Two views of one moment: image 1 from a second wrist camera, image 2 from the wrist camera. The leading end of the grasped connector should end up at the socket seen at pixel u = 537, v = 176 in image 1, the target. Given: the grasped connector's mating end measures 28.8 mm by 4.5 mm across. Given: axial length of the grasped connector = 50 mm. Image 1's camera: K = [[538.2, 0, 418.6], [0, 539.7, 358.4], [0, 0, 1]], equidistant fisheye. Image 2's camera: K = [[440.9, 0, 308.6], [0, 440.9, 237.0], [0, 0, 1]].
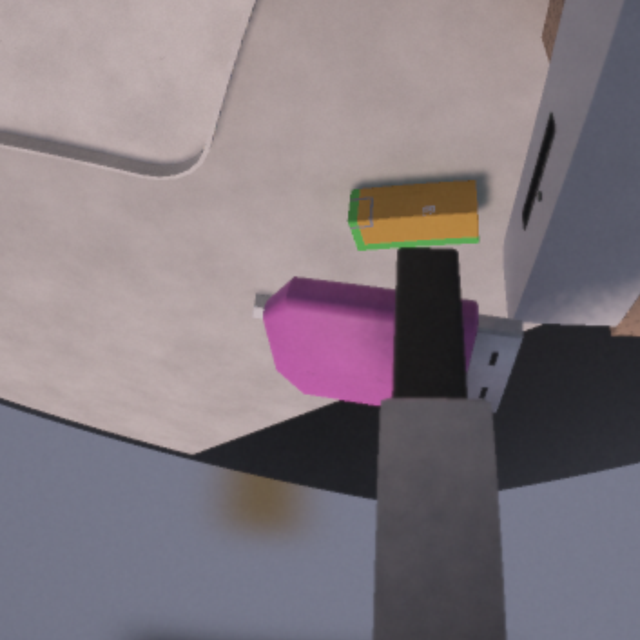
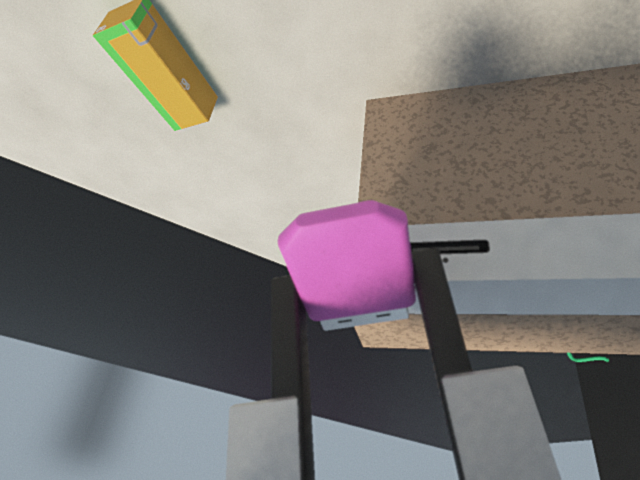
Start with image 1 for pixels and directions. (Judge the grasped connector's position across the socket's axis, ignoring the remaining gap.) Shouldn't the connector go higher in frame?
Yes
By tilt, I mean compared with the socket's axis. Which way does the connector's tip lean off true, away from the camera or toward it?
Toward
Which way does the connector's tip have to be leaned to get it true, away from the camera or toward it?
Away
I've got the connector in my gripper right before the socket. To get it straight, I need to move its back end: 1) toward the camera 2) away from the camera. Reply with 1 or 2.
1
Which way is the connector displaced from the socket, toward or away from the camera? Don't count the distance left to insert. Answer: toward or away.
away
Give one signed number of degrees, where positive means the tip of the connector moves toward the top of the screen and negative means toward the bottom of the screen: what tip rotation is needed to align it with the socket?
6.5
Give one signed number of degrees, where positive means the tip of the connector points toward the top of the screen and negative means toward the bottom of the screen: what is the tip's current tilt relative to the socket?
-6.5
